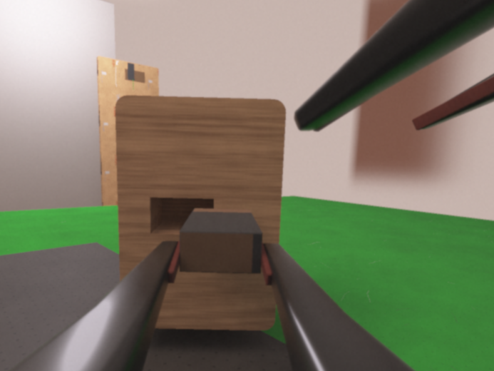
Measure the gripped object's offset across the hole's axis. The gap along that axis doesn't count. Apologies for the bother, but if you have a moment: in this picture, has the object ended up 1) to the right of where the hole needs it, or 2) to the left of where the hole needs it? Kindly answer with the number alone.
1
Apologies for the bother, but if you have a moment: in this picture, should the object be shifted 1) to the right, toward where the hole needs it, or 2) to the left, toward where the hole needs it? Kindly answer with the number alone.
2
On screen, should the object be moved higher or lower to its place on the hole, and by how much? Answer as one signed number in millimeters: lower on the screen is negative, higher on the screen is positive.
+3.0 mm
